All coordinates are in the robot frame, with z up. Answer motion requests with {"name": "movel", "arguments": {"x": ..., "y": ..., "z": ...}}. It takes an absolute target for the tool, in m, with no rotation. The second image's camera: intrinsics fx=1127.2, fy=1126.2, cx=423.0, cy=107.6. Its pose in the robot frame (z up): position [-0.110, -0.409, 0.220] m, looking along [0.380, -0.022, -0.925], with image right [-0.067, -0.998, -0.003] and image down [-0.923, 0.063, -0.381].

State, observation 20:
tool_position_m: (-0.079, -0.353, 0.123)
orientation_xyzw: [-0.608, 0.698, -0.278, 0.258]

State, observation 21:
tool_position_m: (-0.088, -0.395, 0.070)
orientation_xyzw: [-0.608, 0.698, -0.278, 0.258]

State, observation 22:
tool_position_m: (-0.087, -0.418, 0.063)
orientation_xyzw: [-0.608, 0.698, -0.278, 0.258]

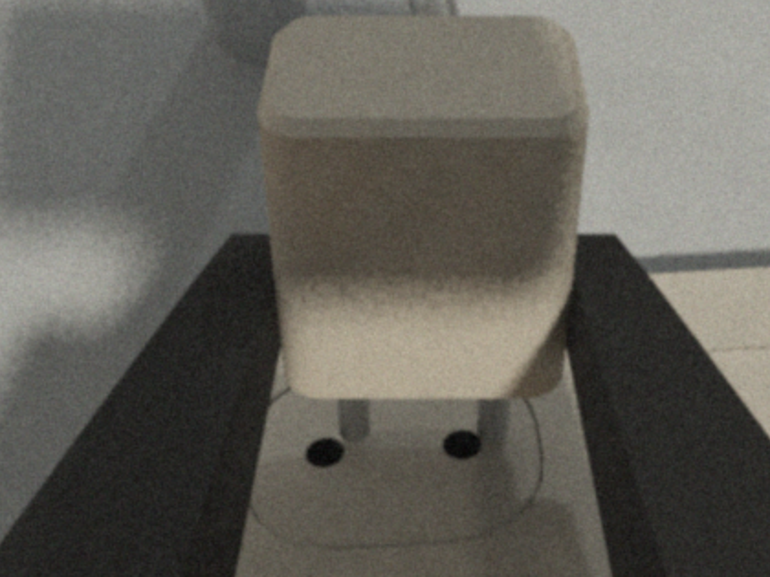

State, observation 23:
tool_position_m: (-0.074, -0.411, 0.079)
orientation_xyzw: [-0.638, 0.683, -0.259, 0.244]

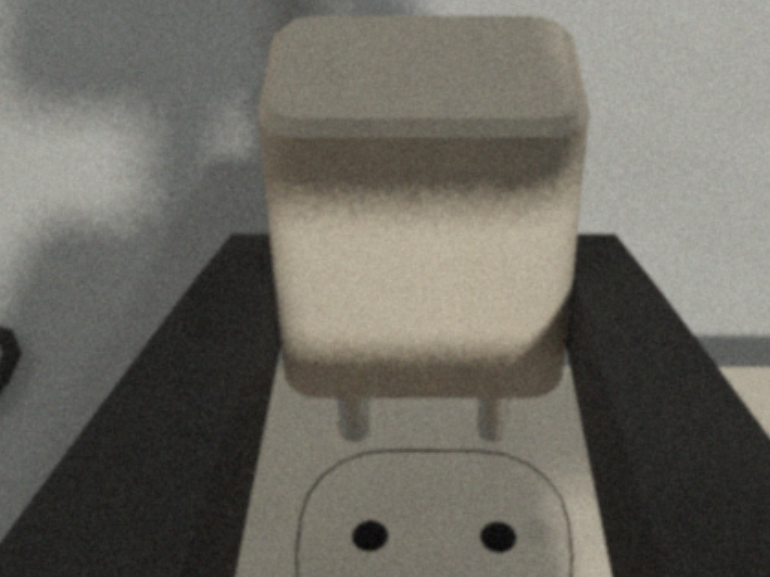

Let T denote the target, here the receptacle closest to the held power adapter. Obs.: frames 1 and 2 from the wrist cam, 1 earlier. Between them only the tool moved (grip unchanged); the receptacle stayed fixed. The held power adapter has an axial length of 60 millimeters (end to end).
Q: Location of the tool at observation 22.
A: (-0.087, -0.418, 0.063)

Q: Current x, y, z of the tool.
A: (-0.074, -0.411, 0.079)

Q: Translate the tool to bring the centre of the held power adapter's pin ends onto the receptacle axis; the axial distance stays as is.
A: {"name": "movel", "arguments": {"x": -0.075, "y": -0.413, "z": 0.079}}
